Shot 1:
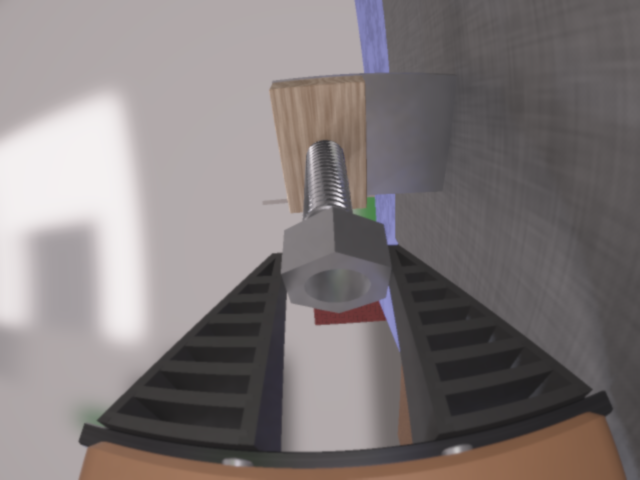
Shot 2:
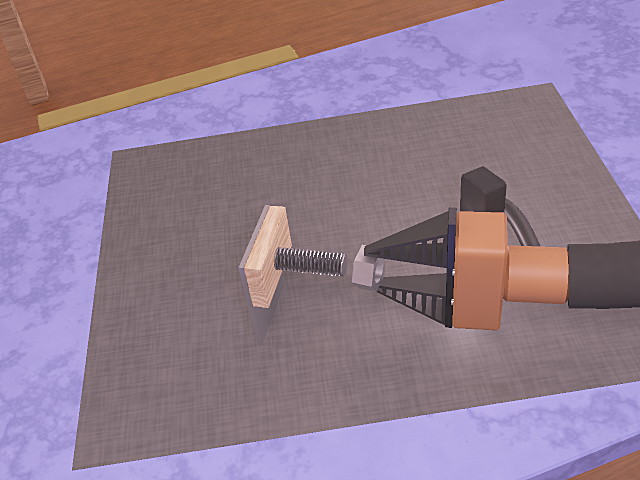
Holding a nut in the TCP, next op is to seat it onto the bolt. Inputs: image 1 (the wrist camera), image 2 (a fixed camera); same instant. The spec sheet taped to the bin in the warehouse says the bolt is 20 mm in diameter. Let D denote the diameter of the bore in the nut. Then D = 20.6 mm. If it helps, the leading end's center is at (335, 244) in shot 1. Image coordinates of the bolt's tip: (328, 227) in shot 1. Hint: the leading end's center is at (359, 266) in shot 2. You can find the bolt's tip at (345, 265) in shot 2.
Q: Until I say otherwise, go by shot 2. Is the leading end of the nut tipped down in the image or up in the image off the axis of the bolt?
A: Up
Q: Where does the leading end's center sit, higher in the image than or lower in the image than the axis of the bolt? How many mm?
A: Higher, 0.2 mm
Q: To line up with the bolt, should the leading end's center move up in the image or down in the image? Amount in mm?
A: Down, 0.2 mm
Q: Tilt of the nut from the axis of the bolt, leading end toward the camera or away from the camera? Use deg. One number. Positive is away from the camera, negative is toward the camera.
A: 6.6
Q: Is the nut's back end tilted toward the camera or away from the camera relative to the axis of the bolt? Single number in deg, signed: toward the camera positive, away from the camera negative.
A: 6.6
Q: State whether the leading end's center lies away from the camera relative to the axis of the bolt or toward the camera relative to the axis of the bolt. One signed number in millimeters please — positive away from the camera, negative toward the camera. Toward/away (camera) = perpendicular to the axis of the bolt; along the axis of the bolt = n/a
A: 2.9
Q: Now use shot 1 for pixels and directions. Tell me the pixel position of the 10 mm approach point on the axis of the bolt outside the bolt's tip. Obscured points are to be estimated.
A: (329, 246)
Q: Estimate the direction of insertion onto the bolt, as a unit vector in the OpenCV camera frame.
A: [0.00, -0.68, 0.74]
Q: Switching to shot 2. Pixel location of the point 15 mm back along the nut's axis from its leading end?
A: (376, 270)
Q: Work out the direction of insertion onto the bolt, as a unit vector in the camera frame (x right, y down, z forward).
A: [-0.96, -0.09, 0.25]
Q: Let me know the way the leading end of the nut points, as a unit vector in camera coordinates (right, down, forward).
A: [-0.91, -0.19, 0.36]
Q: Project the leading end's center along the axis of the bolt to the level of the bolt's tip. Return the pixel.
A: (345, 264)
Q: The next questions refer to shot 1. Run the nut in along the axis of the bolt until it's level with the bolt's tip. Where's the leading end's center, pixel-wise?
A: (333, 223)
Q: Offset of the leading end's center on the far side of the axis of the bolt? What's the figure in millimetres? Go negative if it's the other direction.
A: -2.2
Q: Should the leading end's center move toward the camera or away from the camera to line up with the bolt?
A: Away
